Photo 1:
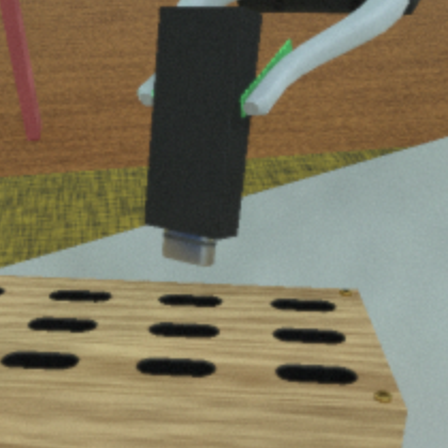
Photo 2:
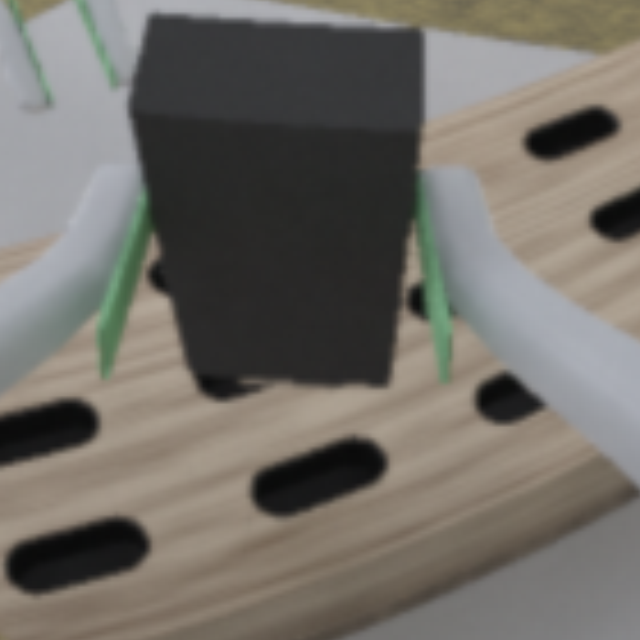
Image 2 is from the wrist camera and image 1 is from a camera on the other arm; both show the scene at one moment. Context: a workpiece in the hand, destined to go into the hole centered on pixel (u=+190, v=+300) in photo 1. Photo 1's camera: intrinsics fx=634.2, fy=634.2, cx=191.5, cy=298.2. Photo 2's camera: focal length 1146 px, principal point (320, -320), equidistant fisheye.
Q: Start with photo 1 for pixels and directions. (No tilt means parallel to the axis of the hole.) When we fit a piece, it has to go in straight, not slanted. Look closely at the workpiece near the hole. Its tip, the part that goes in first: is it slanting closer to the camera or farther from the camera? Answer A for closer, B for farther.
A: A
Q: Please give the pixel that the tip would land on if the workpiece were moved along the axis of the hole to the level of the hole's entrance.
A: (187, 312)
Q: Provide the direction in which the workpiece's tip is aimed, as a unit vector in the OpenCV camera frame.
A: [-0.09, 0.96, 0.28]
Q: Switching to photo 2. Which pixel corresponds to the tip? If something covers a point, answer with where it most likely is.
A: (293, 368)
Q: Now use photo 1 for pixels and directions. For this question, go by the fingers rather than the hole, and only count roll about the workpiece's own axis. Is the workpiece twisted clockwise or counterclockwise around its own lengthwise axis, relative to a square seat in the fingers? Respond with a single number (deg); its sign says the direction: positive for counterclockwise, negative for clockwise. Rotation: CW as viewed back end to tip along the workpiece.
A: -4
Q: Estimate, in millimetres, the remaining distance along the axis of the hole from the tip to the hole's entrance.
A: 20 mm
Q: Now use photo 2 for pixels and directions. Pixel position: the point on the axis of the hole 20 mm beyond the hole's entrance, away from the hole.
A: (321, 421)
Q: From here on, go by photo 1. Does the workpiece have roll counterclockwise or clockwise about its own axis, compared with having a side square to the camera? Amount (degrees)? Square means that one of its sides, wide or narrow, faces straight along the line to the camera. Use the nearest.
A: clockwise, 33 deg
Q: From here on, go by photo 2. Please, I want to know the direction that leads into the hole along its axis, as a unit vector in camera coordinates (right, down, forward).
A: [-0.01, 0.91, 0.41]
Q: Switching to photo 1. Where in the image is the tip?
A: (187, 260)
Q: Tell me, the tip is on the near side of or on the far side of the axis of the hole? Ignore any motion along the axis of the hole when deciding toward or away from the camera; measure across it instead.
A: near side
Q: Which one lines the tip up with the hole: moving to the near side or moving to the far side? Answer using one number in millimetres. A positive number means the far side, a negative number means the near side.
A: 11
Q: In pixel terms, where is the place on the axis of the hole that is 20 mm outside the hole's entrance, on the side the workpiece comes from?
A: (190, 249)
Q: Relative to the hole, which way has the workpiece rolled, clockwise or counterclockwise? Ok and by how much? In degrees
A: clockwise, 29 deg
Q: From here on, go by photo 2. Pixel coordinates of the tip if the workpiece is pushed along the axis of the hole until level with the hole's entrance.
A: (293, 425)
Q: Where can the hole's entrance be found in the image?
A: (319, 476)
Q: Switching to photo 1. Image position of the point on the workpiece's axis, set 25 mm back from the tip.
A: (194, 186)
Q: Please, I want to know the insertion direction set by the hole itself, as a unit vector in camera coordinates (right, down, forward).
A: [-0.01, 0.92, 0.39]
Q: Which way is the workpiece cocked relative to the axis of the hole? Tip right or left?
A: left
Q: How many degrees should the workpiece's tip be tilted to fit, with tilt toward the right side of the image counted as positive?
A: 5°
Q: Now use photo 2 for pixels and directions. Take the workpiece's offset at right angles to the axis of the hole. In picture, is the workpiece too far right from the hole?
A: No
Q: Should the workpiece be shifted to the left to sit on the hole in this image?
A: No
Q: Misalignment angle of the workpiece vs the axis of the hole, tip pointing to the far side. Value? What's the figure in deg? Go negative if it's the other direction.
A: 8
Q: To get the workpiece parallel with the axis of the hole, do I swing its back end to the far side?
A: yes
